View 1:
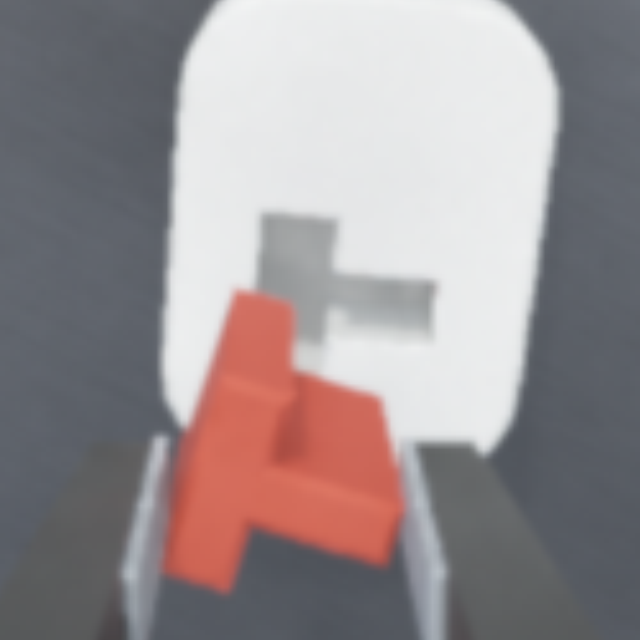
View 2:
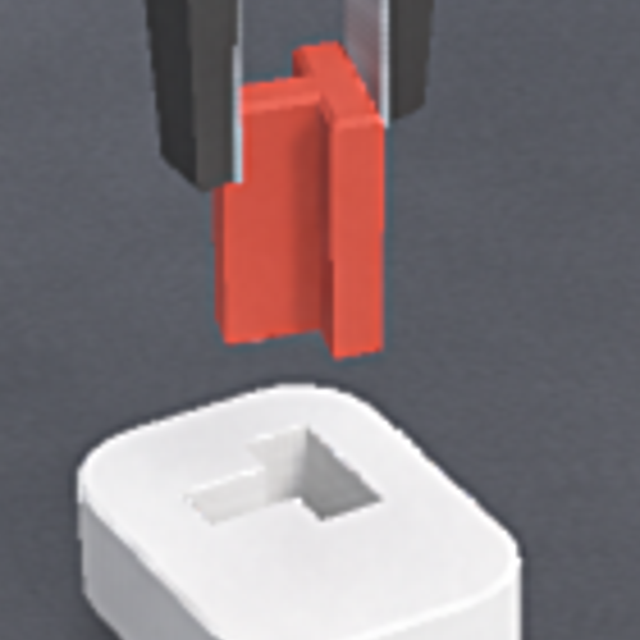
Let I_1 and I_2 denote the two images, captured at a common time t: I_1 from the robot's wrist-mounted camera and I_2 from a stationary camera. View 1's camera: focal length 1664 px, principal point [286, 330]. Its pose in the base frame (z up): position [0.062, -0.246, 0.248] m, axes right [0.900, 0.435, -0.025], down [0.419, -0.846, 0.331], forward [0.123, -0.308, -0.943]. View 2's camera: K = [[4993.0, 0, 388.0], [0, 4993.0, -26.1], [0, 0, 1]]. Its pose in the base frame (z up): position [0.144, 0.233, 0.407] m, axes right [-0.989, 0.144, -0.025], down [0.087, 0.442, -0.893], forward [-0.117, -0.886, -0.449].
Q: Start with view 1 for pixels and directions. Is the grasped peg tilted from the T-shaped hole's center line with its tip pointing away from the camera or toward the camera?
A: away
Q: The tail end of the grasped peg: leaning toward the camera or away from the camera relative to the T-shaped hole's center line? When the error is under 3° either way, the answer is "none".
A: toward
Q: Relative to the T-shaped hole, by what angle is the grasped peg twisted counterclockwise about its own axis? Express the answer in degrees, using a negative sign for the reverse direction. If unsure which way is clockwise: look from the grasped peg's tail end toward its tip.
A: -13
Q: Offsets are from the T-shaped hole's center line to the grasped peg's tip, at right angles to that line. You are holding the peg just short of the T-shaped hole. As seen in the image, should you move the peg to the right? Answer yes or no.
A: Yes
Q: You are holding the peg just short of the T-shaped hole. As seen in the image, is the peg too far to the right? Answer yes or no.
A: No
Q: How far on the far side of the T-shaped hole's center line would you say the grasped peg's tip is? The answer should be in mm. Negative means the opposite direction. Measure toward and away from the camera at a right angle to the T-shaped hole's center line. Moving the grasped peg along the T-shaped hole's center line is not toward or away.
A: 2.7
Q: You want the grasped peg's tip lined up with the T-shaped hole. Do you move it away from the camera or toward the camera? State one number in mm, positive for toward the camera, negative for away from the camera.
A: 2.7
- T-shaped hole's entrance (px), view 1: [343, 307]
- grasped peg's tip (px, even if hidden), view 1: [290, 391]
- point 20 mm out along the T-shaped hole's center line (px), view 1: [345, 368]
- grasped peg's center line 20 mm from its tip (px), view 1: [291, 450]
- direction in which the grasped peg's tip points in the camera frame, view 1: [0.00, -0.24, 0.97]
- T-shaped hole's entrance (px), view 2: [271, 484]
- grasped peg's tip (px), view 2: [291, 325]
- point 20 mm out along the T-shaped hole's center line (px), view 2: [265, 348]
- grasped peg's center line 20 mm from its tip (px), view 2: [290, 193]
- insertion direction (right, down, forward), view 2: [0.03, 0.89, 0.45]
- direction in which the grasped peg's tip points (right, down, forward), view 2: [0.00, 0.85, 0.53]
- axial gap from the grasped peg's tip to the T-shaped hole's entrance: 20.1 mm
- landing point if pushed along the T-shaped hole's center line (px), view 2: [297, 461]
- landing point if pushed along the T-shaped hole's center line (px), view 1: [294, 328]
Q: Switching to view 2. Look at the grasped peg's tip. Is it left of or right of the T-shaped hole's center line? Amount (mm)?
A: 3.4 mm right
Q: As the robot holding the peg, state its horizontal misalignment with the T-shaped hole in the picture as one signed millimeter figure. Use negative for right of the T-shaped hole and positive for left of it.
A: -3.4 mm
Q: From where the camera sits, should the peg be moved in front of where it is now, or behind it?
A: in front
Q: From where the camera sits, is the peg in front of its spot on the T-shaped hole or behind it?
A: behind
